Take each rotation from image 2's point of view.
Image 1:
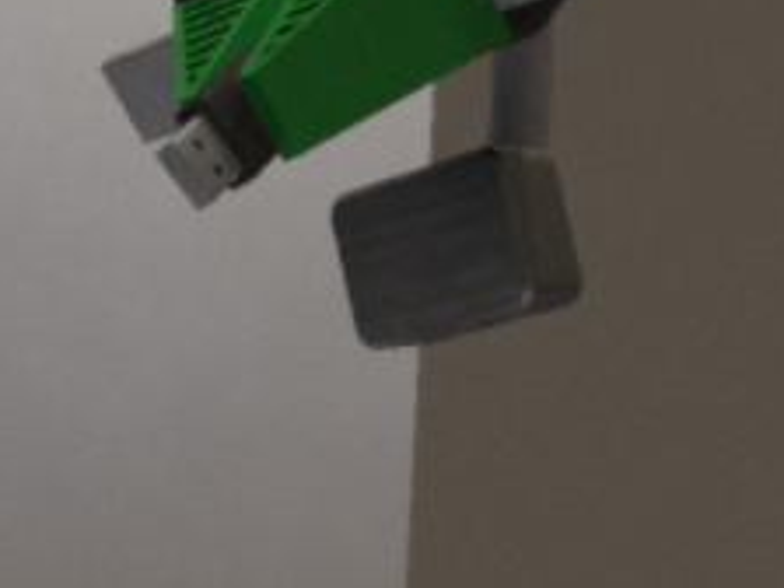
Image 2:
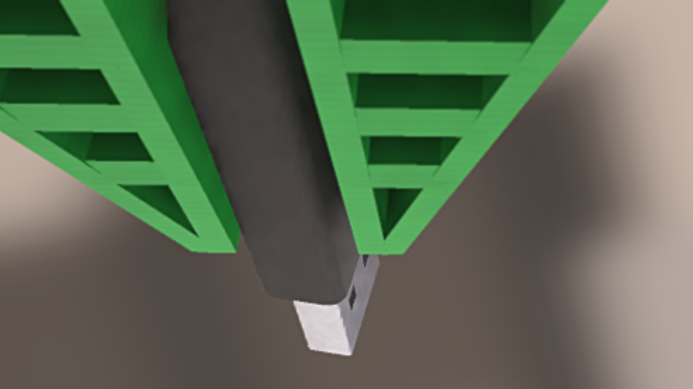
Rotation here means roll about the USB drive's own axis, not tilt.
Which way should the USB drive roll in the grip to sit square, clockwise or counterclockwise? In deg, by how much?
counterclockwise, 9.7 deg
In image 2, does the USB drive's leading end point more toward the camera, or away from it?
away
